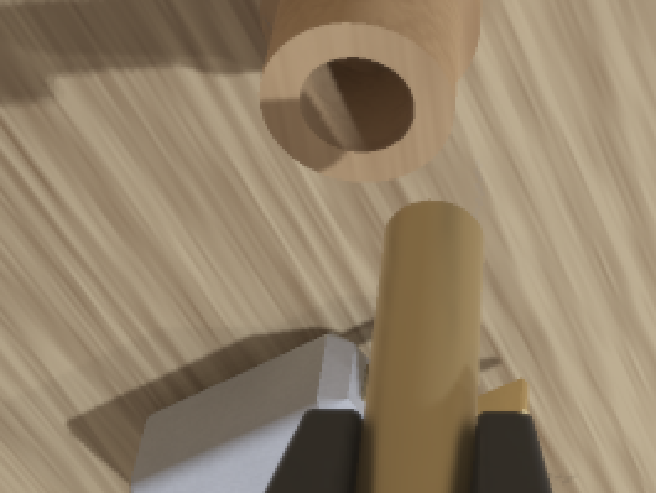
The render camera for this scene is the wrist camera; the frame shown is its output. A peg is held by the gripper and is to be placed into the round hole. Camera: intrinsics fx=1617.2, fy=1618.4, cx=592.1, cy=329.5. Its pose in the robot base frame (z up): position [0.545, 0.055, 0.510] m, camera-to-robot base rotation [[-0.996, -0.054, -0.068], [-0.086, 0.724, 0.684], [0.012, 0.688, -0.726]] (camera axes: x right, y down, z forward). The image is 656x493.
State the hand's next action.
Shift the peg 9.1 mm left. Then slide it straight in.
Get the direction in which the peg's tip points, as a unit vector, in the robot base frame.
[0.01, 0.02, -1.00]
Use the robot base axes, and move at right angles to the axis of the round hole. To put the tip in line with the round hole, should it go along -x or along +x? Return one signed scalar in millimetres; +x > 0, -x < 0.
9.0
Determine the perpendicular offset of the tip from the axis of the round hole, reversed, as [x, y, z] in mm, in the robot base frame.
[9.0, -1.7, 0.0]
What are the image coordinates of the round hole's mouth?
(357, 105)
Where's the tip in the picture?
(434, 239)
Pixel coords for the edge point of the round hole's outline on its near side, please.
(362, 58)
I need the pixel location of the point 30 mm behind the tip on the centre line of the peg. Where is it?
(416, 473)
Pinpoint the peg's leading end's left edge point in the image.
(384, 233)
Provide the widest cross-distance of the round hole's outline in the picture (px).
117 px
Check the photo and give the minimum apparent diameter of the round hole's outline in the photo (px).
93 px
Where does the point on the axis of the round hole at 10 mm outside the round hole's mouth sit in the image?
(347, 165)
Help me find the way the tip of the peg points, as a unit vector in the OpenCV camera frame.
[-0.02, -0.68, 0.74]
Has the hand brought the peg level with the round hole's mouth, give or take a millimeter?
No
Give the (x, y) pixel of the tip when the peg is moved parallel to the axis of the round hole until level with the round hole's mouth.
(444, 124)
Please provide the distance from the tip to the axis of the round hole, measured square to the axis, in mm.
9.1 mm
